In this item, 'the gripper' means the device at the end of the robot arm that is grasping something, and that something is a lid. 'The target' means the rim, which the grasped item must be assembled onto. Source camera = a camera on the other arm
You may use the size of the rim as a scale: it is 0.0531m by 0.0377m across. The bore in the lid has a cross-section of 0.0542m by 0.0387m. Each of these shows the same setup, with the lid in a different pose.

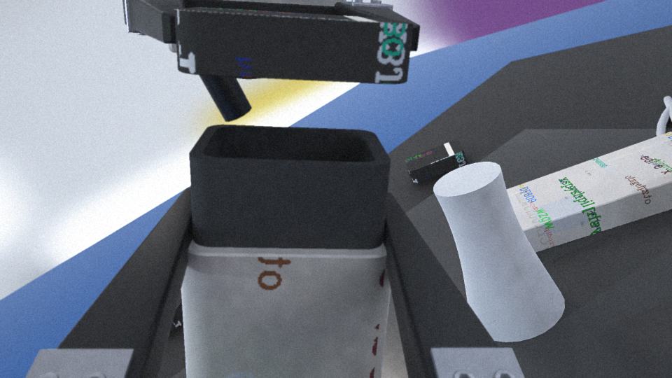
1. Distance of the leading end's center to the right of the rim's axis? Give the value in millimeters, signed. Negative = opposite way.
0.2

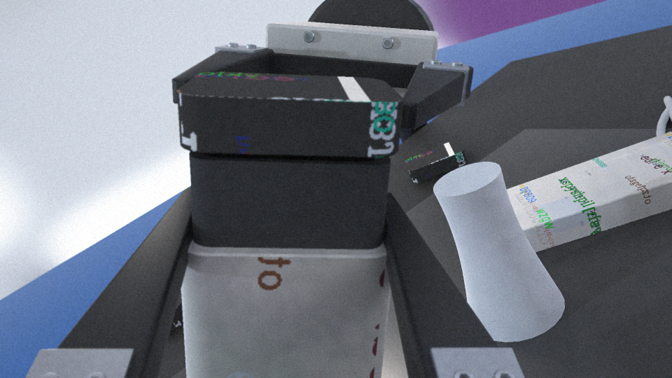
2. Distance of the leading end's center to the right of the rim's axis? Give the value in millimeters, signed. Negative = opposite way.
-0.1

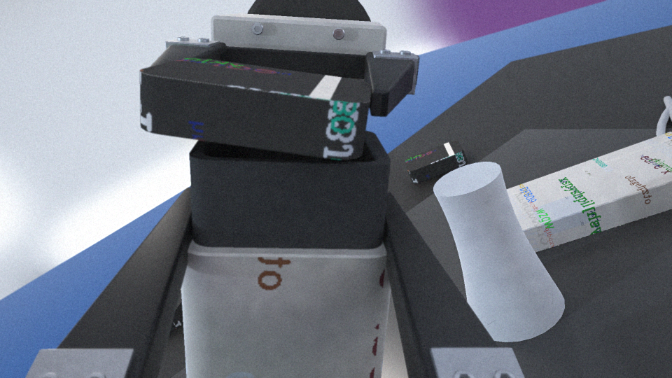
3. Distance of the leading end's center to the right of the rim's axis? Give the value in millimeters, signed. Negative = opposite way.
-8.3
